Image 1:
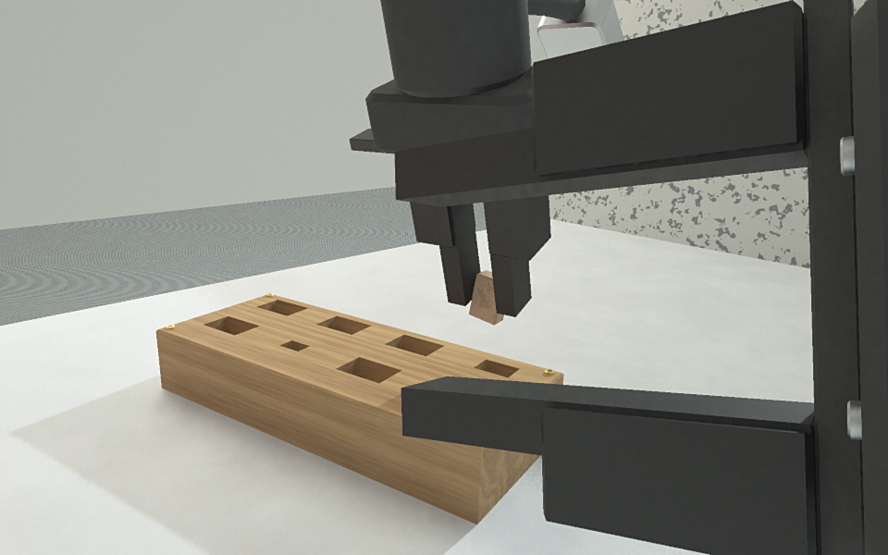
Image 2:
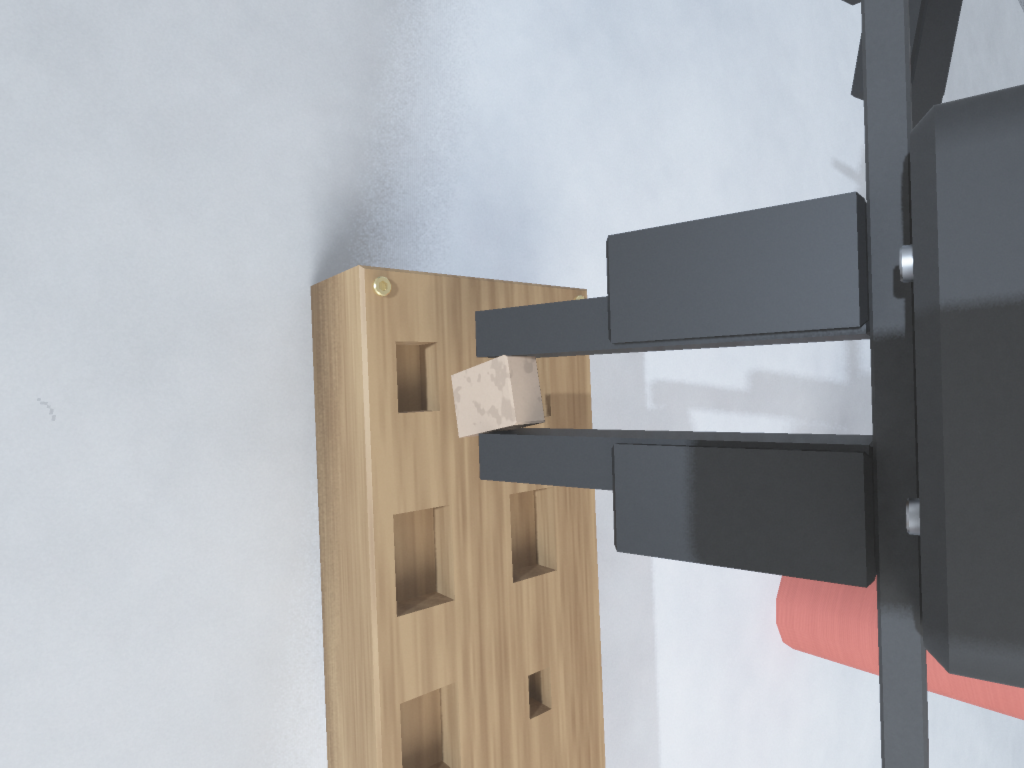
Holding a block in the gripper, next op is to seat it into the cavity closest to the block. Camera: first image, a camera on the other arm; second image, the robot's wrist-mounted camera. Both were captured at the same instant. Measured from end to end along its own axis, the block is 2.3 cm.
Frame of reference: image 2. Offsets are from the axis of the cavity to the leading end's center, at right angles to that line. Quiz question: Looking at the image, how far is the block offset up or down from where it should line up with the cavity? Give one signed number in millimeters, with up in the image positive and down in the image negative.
-8.1 mm
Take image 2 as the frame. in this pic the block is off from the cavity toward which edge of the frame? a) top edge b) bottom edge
b
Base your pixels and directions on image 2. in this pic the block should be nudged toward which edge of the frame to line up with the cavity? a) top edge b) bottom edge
a
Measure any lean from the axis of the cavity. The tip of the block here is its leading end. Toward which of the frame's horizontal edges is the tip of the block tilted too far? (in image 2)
Toward the bottom edge
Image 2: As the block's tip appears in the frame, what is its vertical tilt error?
Tip tilted down
